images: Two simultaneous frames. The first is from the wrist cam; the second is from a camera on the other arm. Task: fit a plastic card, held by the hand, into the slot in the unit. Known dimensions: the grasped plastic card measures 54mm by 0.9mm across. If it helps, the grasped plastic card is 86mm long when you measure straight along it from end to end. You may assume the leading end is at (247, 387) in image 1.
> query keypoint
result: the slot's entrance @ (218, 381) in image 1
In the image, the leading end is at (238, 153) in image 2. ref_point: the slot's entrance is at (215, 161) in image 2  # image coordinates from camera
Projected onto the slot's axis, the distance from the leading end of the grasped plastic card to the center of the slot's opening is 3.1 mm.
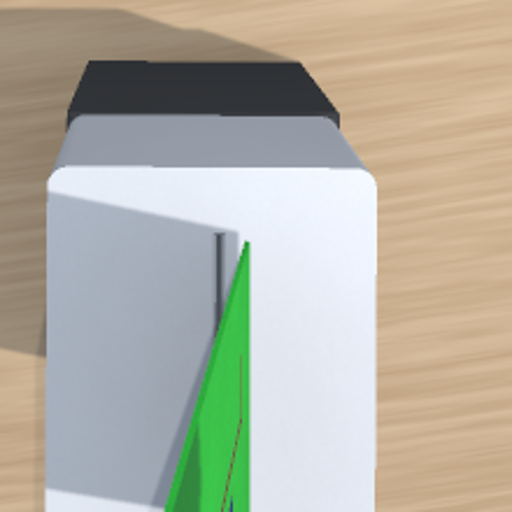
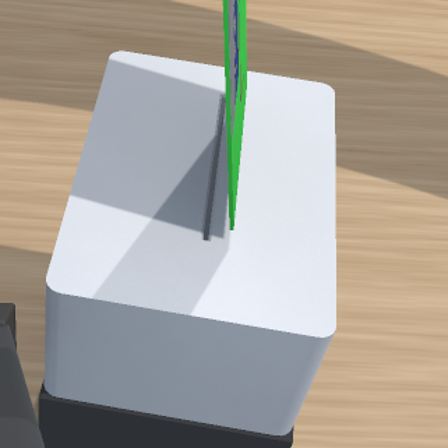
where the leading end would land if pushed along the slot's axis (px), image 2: (236, 163)
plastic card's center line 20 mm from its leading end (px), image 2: (237, 82)
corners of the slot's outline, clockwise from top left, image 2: (221, 97), (226, 98), (208, 235), (203, 235)
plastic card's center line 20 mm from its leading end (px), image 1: (233, 453)
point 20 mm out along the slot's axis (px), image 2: (230, 92)
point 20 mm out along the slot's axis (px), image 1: (226, 446)

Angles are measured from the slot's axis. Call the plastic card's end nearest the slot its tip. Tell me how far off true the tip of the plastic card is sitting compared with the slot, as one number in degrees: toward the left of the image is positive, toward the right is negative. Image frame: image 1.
-11.5°
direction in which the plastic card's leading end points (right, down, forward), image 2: [0.12, 0.64, 0.76]
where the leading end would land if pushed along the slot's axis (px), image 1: (245, 378)
